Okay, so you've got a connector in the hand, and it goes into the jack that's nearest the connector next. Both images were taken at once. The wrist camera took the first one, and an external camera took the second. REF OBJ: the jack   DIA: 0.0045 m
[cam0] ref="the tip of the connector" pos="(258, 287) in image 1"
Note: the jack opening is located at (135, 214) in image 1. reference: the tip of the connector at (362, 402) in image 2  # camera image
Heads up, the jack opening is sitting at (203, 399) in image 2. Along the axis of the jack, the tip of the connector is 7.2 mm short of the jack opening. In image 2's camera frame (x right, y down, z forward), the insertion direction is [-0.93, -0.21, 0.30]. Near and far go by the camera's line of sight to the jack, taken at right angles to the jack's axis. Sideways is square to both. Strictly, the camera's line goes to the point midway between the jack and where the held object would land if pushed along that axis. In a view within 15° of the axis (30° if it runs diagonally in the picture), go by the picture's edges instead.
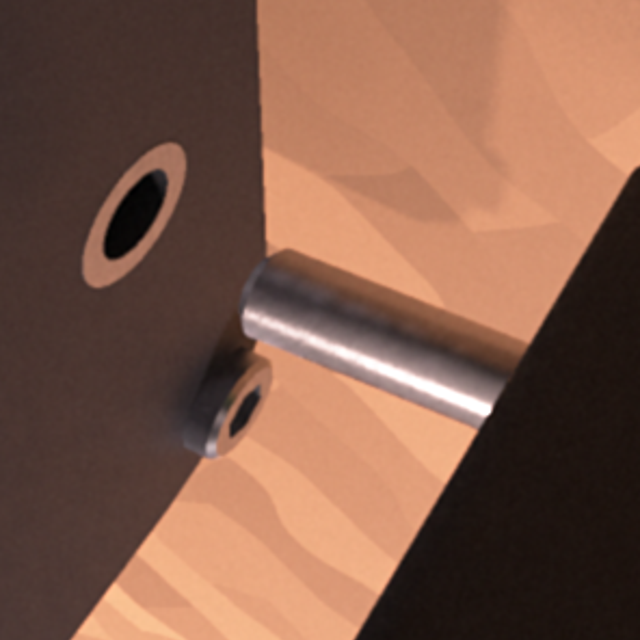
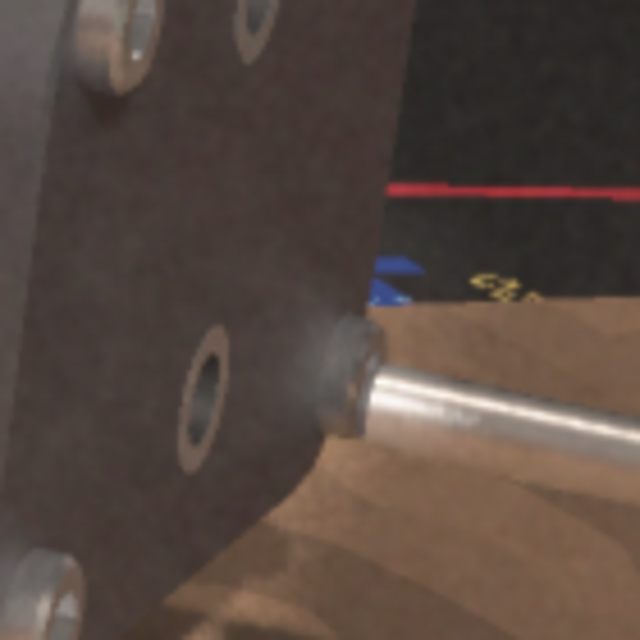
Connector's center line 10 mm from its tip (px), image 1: (465, 370)
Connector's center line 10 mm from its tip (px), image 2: (574, 448)
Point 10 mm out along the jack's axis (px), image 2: (409, 444)
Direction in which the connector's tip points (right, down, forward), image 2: [-0.96, -0.22, 0.20]
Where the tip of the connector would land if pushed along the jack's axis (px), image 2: (214, 370)
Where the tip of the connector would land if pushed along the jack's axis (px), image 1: (116, 216)
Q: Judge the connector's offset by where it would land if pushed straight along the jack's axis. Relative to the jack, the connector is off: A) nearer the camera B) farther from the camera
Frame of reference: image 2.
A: B
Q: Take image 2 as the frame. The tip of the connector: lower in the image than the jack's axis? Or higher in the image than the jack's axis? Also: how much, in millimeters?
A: 1.4 mm higher
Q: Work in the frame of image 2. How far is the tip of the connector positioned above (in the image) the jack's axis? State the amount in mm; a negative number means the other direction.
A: 1.4
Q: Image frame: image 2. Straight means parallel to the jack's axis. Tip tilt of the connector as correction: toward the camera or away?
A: As correction, the tip should be tilted 6° away from the camera.
